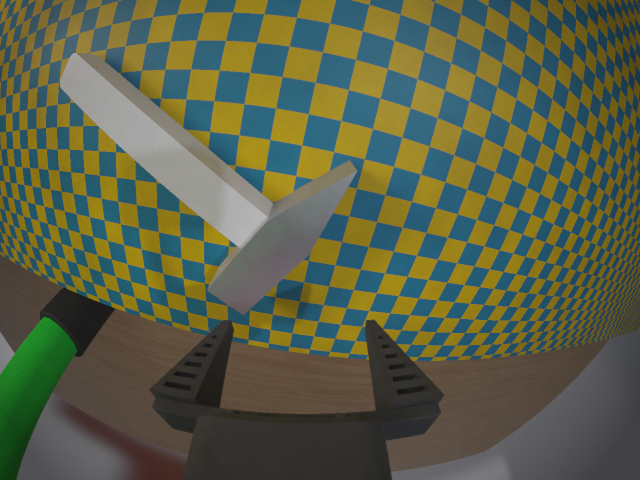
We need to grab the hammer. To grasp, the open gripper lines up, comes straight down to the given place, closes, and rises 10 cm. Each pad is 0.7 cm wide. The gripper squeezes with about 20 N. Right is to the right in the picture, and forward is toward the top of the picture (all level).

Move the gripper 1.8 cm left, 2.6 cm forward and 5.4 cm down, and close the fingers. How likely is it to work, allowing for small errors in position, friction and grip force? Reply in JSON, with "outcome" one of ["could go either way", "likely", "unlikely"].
{"outcome": "could go either way"}

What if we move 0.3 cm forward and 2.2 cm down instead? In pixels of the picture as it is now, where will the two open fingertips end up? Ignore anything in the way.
(240, 294) and (359, 293)

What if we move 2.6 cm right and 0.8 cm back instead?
(282, 337) and (409, 331)

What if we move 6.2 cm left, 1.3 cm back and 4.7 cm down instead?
(174, 286) and (261, 288)

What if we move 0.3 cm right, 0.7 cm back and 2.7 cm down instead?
(249, 302) and (362, 300)
